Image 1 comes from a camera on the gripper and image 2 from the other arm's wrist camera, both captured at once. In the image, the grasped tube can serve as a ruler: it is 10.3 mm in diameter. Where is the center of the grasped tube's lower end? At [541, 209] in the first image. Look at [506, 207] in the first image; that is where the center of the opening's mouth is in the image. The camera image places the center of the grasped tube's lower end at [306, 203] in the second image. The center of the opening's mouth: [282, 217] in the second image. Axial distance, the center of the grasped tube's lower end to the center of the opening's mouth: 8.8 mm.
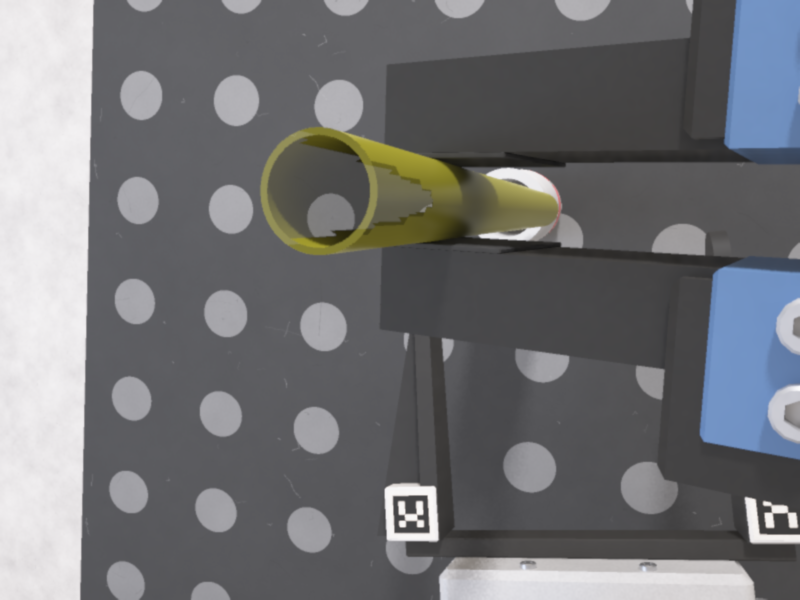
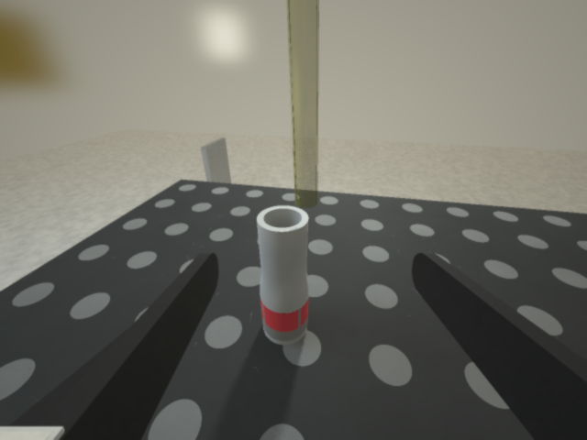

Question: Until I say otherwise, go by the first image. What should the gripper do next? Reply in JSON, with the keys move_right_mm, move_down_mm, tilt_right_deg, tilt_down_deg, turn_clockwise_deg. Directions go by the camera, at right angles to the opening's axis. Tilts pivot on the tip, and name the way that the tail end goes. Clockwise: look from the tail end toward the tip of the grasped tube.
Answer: {"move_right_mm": -11.3, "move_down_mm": -0.5, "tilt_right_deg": 3, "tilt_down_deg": 1, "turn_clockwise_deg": 0}
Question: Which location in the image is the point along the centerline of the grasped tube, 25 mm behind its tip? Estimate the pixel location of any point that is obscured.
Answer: [531, 208]
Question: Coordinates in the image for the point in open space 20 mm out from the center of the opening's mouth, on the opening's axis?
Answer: [499, 208]
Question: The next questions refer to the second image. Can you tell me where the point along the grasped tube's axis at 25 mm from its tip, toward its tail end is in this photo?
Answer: [305, 147]
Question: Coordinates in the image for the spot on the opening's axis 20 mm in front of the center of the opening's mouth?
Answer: [281, 178]
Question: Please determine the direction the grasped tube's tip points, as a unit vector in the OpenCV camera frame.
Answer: [0.04, 0.87, 0.50]
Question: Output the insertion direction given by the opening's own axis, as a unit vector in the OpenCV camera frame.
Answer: [0.00, 0.86, 0.51]
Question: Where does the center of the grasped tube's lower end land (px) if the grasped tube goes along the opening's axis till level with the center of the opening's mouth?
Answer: [305, 219]
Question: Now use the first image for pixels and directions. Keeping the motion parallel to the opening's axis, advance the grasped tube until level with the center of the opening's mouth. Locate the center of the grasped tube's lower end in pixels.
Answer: [542, 209]
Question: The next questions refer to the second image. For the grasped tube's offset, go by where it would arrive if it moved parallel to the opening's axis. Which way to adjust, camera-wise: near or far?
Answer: Far.
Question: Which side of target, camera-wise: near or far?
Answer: Near.
